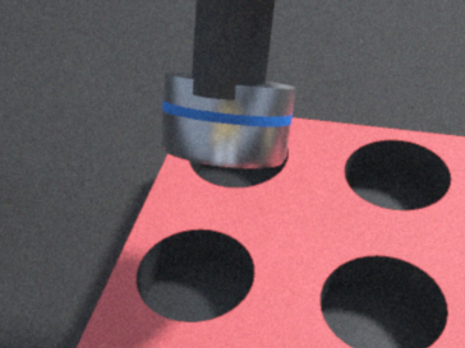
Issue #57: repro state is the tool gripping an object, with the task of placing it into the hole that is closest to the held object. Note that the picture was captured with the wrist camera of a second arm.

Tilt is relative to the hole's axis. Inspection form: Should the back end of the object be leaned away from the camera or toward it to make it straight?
The back end should be leaned 29° toward the camera.
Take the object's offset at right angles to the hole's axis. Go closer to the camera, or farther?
Closer.
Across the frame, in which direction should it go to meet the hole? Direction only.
left
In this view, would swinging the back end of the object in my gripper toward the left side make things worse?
No
